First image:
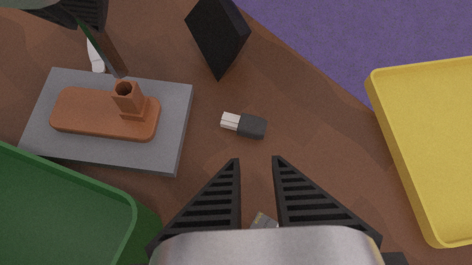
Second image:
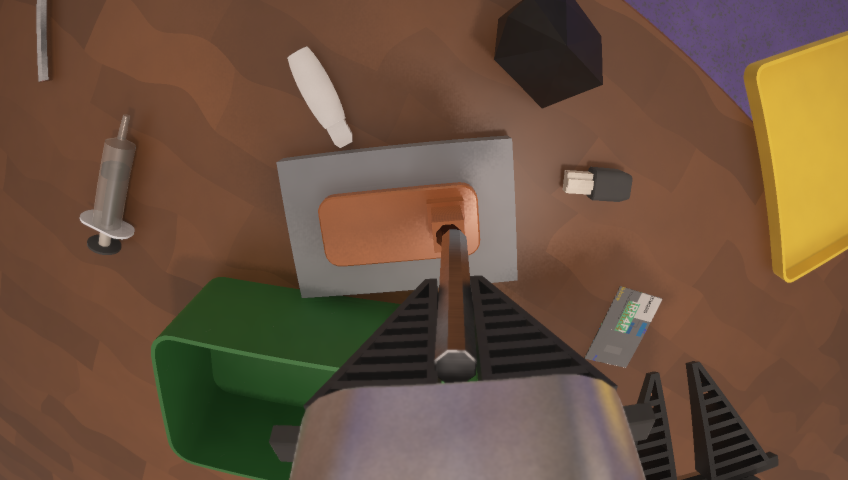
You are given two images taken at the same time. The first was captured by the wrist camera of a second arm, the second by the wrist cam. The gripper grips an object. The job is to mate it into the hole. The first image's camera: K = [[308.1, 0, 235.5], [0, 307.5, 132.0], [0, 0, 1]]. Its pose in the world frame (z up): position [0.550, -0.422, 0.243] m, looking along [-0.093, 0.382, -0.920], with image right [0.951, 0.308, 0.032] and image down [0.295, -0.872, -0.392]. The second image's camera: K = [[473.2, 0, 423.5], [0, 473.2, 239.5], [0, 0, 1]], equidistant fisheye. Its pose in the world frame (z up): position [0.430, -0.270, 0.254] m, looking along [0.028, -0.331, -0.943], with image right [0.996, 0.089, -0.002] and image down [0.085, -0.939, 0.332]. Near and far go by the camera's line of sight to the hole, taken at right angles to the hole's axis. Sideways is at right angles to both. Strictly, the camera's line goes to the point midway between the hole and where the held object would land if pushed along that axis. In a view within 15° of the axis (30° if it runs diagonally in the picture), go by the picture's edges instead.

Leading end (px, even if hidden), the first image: (120,72)
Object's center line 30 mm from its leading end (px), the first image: (101,41)
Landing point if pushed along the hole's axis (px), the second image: (452,229)
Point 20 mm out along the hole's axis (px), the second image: (451,252)
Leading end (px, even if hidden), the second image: (454,240)
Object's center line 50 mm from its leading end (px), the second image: (454,294)
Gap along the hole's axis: 15.1 mm
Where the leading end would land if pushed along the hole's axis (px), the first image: (127,84)
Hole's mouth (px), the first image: (123,88)
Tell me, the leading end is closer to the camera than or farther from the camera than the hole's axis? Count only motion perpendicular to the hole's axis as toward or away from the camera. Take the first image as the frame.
Farther
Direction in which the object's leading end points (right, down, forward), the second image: [0.05, -0.33, 0.94]
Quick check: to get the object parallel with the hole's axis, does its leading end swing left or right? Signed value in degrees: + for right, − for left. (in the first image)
-2
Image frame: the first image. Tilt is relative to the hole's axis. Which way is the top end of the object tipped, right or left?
It's tipped left.
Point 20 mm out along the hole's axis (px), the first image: (114,72)
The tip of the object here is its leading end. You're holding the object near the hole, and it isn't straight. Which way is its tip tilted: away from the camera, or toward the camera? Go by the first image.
toward
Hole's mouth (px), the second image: (449,236)
